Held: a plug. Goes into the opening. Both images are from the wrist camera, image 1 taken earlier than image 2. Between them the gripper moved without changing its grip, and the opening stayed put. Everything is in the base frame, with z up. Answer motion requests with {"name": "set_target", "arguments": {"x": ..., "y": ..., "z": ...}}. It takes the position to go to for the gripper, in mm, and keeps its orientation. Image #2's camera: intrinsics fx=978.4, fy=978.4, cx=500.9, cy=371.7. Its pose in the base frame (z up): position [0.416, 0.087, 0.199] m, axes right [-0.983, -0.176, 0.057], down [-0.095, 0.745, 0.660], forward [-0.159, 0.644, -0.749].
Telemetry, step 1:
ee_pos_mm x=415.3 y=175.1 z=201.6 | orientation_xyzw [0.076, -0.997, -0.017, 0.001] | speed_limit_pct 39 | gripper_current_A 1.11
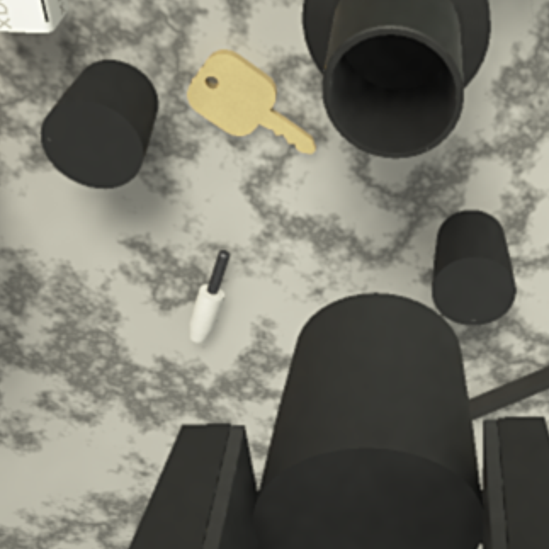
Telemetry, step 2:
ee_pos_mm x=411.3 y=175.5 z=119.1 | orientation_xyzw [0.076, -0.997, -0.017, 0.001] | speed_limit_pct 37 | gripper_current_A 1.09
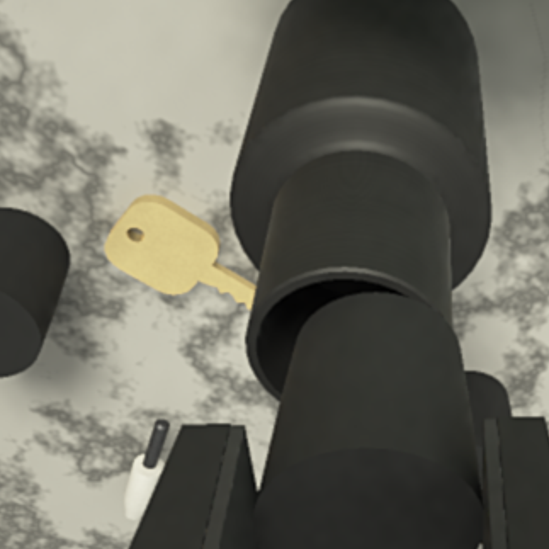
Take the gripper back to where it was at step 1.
{"name": "set_target", "arguments": {"x": 415.3, "y": 175.1, "z": 201.6}}
